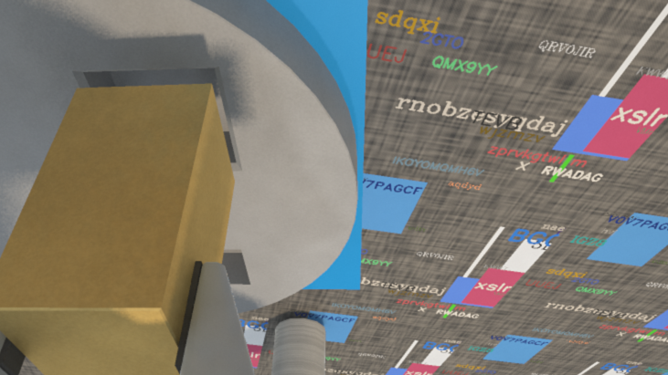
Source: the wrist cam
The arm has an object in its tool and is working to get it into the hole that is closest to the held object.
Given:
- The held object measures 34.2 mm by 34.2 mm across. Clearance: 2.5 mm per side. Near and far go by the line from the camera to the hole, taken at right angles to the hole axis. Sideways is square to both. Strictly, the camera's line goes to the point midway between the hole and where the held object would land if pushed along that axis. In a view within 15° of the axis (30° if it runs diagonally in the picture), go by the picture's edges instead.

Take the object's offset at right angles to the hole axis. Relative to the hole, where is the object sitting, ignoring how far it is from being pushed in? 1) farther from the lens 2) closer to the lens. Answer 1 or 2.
2

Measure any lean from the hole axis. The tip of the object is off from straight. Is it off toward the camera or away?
away

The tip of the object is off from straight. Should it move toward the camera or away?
toward

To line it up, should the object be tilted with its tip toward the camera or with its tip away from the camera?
Tilt it 2° with its tip toward the camera.
